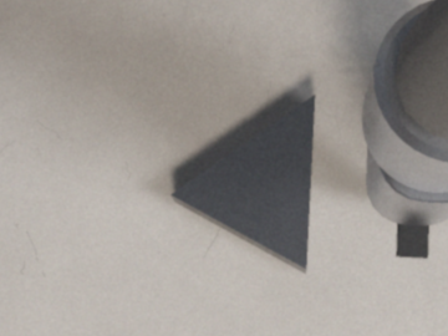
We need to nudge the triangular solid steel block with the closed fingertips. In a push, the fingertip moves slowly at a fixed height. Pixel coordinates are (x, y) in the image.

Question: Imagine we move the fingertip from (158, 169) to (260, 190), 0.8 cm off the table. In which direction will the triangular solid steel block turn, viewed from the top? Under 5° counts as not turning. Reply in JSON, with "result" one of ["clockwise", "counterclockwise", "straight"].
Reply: {"result": "counterclockwise"}
